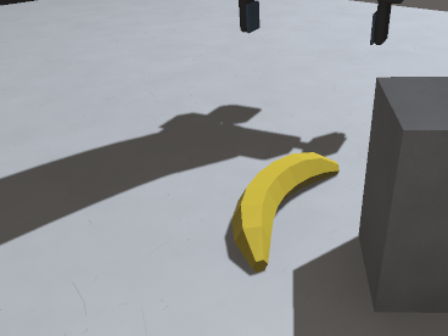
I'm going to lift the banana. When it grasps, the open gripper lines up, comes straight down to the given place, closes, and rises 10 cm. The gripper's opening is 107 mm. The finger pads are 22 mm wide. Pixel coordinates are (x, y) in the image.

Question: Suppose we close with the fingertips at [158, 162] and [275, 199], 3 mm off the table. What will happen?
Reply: A finger hits the banana on the way in.
